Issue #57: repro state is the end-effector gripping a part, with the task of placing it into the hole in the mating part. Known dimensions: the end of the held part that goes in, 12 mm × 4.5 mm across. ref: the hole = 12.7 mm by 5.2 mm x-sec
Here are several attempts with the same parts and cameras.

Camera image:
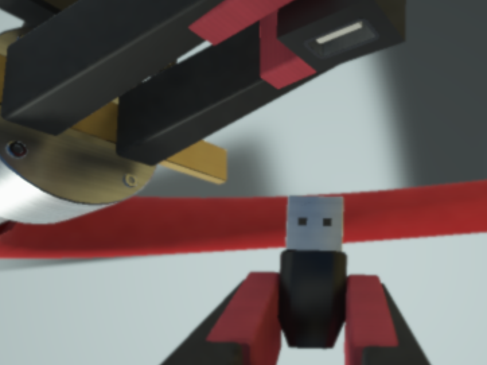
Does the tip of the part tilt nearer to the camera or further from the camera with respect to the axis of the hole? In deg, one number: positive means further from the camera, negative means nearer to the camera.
0

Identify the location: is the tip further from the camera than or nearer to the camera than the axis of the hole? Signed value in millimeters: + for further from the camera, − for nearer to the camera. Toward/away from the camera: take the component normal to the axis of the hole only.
14

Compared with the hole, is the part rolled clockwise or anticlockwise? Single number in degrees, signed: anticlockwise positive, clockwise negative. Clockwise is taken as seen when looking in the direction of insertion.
-34

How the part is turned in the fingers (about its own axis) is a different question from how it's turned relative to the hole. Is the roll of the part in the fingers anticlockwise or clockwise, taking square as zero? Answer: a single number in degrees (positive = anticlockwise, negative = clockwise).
0
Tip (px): [316, 198]

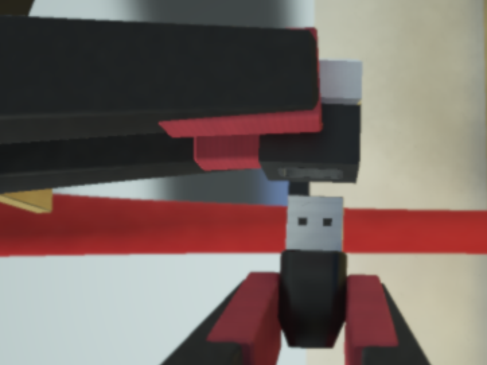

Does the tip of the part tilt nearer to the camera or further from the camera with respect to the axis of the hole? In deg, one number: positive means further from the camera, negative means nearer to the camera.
0

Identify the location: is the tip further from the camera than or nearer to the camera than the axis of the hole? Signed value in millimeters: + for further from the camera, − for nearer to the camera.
-1

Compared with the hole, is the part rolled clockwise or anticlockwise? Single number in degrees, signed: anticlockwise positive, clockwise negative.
0

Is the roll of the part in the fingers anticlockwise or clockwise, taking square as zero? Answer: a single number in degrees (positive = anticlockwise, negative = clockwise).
0
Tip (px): [316, 198]

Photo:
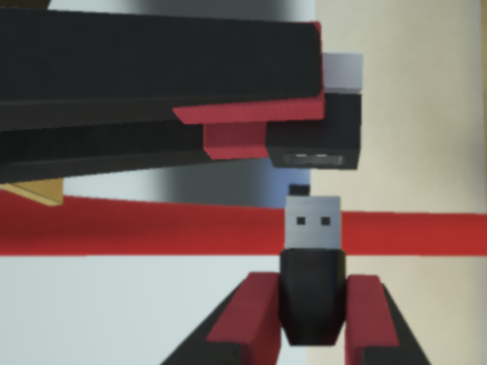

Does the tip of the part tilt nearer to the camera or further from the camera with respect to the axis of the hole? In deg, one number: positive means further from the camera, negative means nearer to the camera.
2

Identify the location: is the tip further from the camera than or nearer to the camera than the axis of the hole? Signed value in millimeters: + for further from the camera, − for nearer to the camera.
-4

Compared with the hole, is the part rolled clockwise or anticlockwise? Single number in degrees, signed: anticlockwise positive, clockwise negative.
-3

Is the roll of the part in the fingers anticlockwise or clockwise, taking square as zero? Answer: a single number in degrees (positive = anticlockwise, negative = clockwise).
-3
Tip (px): [313, 198]

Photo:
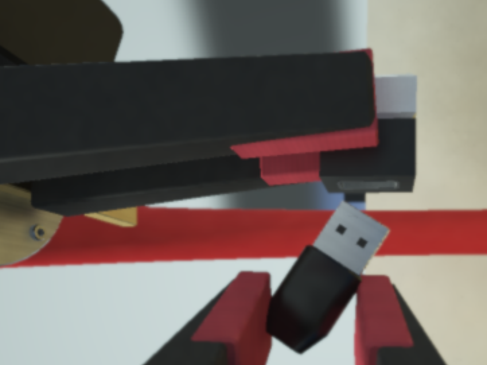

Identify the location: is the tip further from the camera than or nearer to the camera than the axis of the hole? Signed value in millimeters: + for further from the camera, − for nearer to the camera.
-5

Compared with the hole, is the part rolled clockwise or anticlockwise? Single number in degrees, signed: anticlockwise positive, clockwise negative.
-3

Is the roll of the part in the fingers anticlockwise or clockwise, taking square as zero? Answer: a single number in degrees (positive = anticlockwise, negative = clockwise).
5
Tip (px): [366, 216]

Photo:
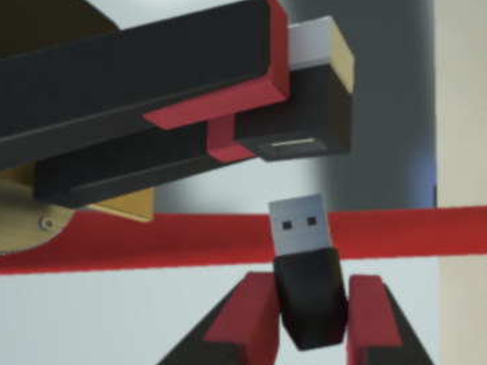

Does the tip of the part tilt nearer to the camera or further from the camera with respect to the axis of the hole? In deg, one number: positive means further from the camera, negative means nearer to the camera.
0

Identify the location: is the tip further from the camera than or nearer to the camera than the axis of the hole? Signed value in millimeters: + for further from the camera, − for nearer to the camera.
4

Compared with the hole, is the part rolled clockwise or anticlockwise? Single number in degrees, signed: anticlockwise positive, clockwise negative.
-22

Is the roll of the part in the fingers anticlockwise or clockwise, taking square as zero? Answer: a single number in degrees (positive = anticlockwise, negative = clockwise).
0
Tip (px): [296, 200]

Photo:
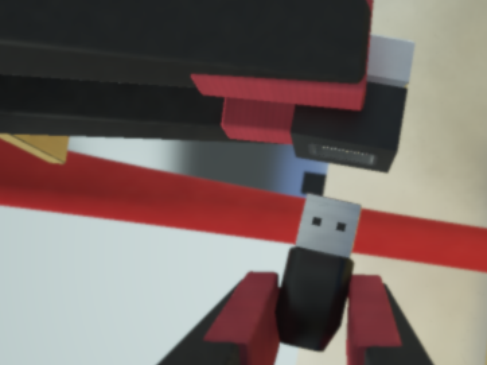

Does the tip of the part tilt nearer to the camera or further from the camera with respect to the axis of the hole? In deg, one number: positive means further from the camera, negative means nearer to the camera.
-1

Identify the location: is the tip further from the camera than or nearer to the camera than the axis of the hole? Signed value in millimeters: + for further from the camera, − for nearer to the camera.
5

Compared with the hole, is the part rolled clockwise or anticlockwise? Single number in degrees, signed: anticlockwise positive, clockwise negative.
0

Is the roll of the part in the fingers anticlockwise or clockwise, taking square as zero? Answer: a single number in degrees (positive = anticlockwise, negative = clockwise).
0
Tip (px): [334, 200]

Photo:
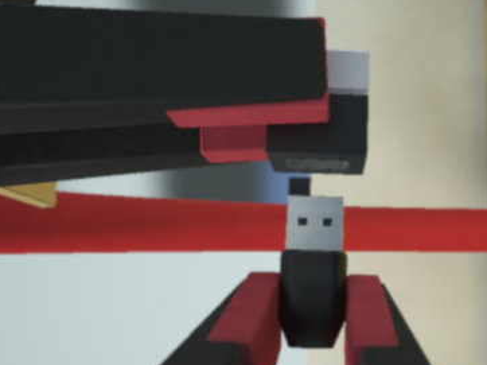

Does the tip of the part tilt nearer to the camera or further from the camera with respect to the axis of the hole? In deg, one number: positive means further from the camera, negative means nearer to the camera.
0

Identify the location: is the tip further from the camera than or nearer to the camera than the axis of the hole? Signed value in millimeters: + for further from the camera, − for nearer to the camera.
0

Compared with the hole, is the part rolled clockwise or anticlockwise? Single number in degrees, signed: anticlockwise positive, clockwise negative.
0

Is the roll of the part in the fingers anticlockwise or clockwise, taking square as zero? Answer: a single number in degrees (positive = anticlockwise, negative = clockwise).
0
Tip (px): [316, 198]

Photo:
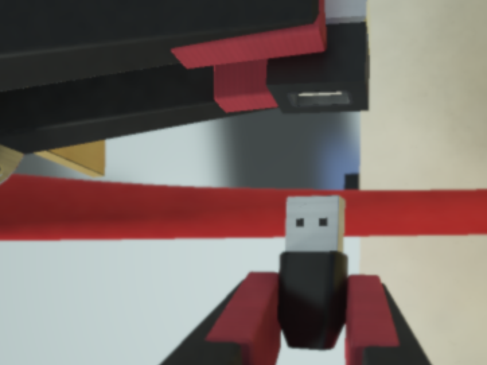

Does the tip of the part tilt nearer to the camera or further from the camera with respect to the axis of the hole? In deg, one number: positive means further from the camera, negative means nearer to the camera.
-1

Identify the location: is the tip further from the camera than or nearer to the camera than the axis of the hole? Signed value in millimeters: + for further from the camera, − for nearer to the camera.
0

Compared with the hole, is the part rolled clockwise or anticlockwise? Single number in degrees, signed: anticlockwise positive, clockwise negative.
9

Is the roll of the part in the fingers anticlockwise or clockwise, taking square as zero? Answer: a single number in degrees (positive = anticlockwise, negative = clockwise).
17
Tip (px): [316, 198]
